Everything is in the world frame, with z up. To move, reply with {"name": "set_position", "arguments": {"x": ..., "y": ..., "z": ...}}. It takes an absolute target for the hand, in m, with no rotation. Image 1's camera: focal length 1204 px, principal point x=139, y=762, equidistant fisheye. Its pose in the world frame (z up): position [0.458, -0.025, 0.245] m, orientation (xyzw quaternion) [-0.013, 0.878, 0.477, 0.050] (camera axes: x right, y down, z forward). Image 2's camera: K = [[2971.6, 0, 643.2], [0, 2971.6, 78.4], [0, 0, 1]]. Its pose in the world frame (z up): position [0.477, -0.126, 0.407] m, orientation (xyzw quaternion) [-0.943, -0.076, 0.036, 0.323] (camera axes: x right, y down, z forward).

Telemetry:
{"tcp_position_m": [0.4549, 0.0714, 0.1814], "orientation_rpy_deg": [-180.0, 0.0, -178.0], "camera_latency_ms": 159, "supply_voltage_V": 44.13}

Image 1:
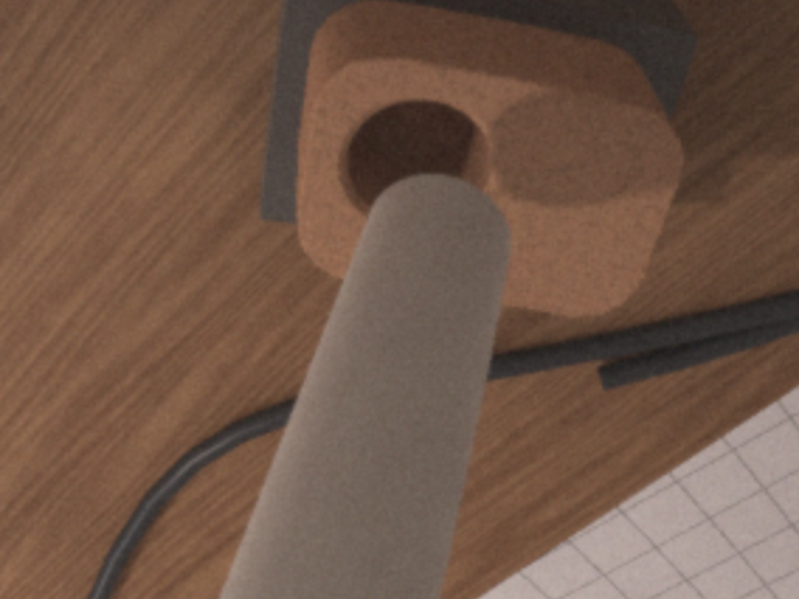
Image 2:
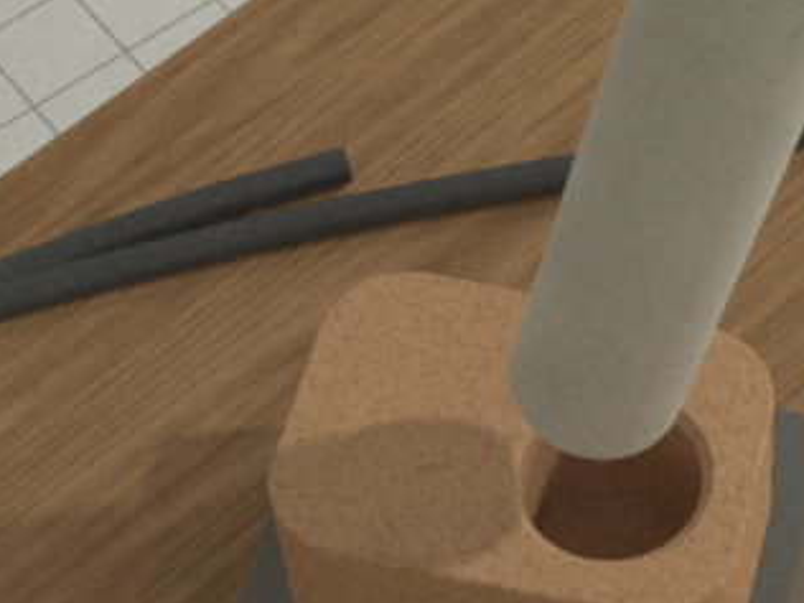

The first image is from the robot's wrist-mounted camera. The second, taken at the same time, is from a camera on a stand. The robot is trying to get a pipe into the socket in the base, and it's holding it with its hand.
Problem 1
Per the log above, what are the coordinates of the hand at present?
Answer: [0.4549, 0.0714, 0.1814]

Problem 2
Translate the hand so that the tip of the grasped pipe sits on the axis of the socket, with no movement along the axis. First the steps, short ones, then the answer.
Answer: Now at [0.4549, 0.0714, 0.1814]
Move by [0.0015, -0.0014, 0.0000]
x: 0.4549 + 0.0015 = 0.4564
y: 0.0714 - 0.0014 = 0.0700
z: 0.1814 + 0.0000 = 0.1814
So: {"name": "set_position", "arguments": {"x": 0.4564, "y": 0.0700, "z": 0.1814}}

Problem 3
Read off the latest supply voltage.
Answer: 44.13 V
